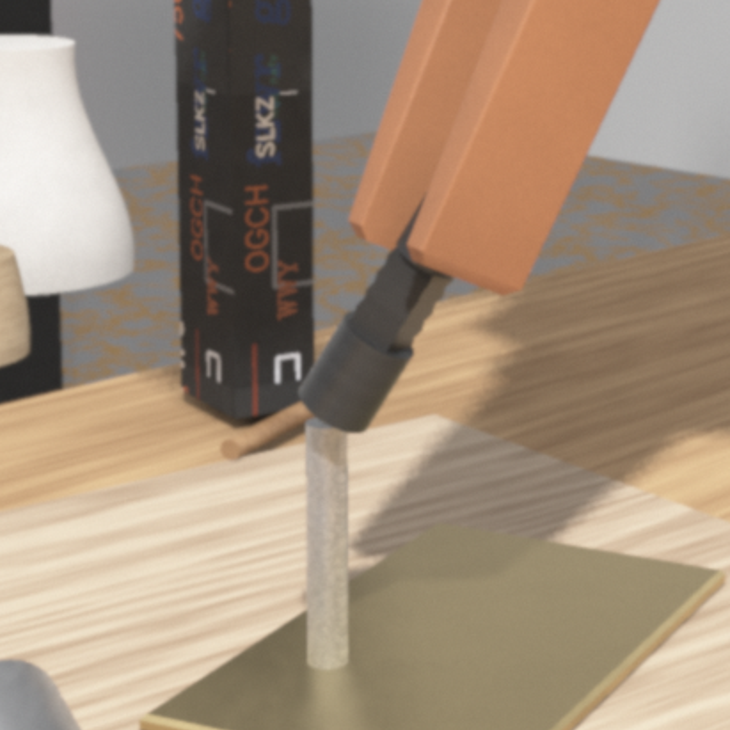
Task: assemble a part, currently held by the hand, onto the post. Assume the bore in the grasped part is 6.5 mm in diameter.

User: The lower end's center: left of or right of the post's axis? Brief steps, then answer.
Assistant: Lower end at [332, 410], post at [326, 422]
Gap along the axis ≈ 2.9 mm
Pushed straight on, it lands at [332, 429]
Its miss has a component of 6.2 px right
Scale that way ≈ 6.98 px/mm
Offset = 6.2 / 6.98 = 0.9 mm
Answer: right

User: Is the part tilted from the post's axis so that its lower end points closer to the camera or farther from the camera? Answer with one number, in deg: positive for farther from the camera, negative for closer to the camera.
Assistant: 11

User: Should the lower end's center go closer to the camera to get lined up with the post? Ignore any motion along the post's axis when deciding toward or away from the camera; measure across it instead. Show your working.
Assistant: Lower end at [332, 410], post at [326, 422]
Gap along the axis ≈ 2.9 mm
Pushed straight on, it lands at [332, 429]
Its miss has a component of 7.1 px closer to the camera
Scale that way ≈ 2.02 px/mm
Offset = 7.1 / 2.02 = 3.5 mm
Answer: no

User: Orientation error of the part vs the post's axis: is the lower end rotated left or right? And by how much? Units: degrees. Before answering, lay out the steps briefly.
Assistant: Lower end at [332, 410]
20 mm back along its center line: [401, 298]
If it were straight, that would be at [332, 274]
The difference has a component of 68.9 px right
At about 7.12 px/mm, that's 68.9 / 7.12 = 9.7 mm
Its top leans asin(9.7 / 20) = 29° that way, so its lower end points left
Answer: left, 29 degrees

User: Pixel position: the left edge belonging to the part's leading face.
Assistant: [297, 393]

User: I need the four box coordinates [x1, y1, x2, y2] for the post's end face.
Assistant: [305, 416, 347, 428]

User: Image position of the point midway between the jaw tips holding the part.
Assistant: [429, 265]

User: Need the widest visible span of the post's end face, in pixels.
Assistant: 42 px

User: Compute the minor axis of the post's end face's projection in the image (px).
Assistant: 12 px

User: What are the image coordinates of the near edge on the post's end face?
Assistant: [326, 428]

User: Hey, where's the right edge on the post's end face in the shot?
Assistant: [347, 422]

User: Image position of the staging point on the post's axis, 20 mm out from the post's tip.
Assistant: [326, 288]

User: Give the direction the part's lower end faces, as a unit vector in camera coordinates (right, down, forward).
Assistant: [-0.52, 0.81, 0.26]

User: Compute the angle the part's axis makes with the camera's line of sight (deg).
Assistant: 66 degrees

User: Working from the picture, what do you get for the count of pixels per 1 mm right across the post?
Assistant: 6.9

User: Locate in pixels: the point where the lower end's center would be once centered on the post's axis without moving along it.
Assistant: [326, 403]

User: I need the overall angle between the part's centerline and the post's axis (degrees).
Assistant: 31 degrees
